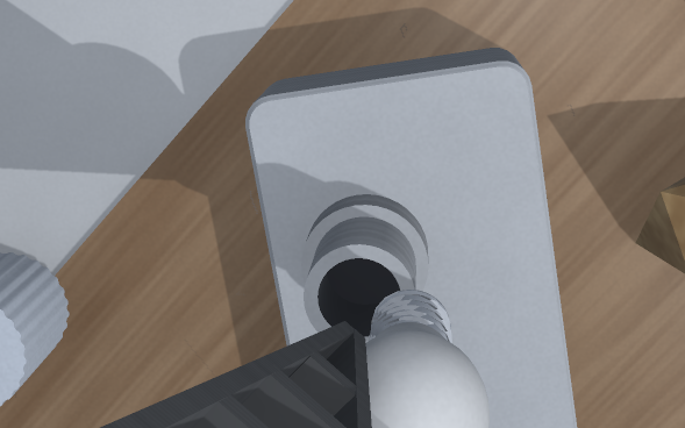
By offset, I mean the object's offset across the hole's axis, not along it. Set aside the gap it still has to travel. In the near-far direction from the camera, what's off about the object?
It's too far from the camera.
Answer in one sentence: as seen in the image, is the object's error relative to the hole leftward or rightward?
Its error is rightward.
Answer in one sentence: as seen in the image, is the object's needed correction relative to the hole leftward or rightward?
Its needed correction is leftward.
